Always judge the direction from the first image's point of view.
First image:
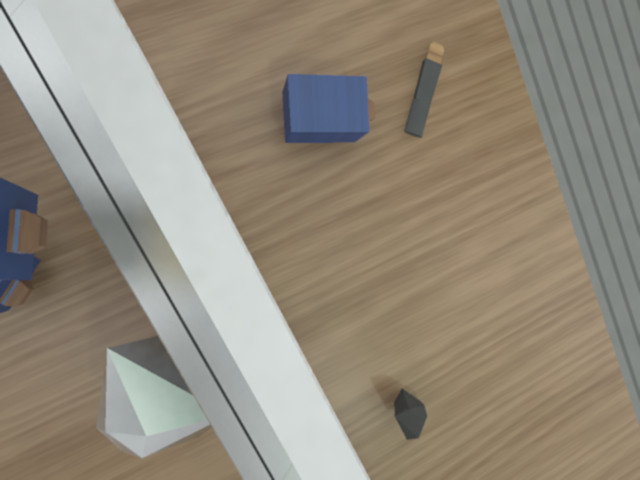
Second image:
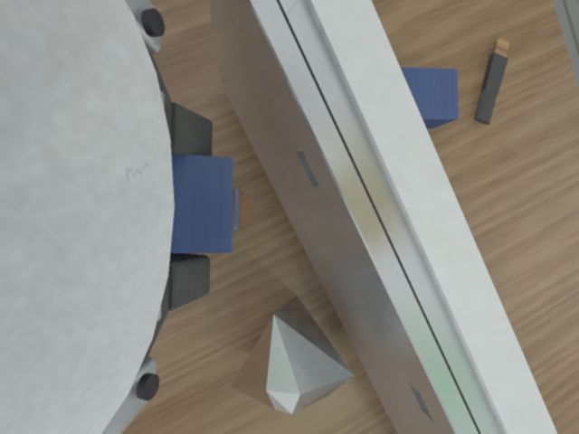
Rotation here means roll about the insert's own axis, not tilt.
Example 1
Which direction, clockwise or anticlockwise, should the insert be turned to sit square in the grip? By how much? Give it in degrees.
anticlockwise, 8°
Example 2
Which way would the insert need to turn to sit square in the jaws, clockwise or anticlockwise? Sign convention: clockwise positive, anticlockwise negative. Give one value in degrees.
-8
